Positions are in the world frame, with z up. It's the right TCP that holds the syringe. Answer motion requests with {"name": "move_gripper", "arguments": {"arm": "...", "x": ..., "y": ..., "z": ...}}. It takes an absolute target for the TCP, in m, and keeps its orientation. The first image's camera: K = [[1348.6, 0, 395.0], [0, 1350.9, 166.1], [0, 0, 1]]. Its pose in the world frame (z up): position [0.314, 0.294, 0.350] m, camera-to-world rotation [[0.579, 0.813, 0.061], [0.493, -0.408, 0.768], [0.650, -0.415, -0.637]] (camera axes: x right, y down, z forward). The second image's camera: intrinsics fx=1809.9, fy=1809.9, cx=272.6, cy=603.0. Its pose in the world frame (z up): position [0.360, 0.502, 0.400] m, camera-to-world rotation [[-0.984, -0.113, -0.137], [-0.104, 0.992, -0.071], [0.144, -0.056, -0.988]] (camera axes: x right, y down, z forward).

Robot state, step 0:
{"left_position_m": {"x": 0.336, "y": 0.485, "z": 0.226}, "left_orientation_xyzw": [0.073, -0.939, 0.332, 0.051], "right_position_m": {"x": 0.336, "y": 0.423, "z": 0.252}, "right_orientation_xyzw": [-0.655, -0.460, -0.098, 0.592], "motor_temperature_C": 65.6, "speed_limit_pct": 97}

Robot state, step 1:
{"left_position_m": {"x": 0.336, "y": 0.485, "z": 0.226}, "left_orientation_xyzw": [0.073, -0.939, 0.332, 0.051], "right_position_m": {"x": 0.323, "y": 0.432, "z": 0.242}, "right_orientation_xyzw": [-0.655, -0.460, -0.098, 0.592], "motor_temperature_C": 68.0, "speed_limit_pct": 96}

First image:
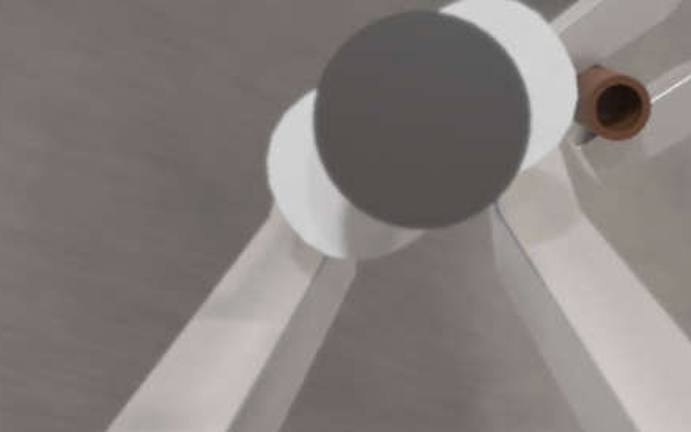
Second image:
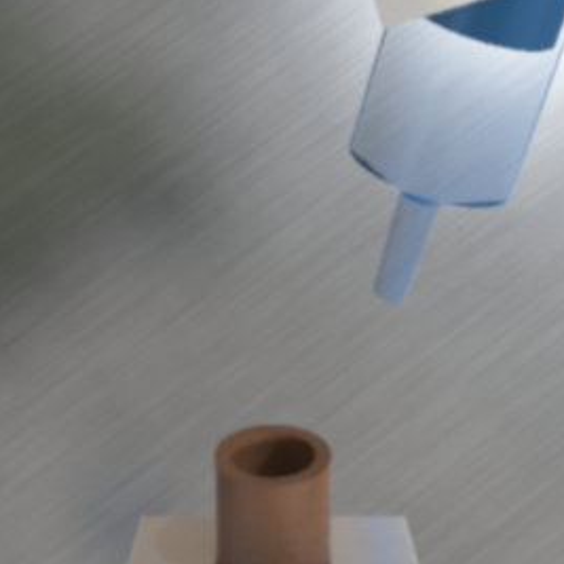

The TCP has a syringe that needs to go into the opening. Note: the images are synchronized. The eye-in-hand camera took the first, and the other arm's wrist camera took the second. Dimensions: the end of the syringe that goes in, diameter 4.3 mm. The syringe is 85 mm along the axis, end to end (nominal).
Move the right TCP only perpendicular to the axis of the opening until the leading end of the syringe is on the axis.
{"name": "move_gripper", "arguments": {"arm": "right", "x": 0.336, "y": 0.452, "z": 0.263}}
